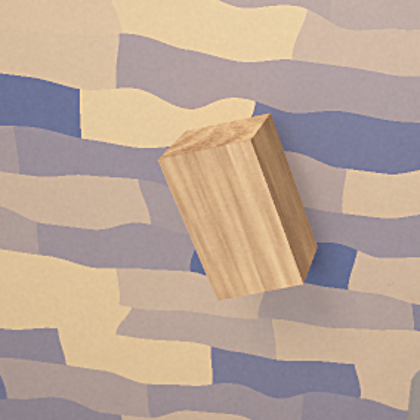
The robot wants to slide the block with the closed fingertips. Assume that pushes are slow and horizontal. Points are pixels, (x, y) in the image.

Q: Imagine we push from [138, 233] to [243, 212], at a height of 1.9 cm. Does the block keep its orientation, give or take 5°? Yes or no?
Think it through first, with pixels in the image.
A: In the image, it goes mostly right.
The center of mass is at [244, 206]. Projected to the push's height, it's at [239, 213].
The push's line passes through the center of mass.
Pushing right, through the center of mass, slides it with almost no turn.
Answer: Yes
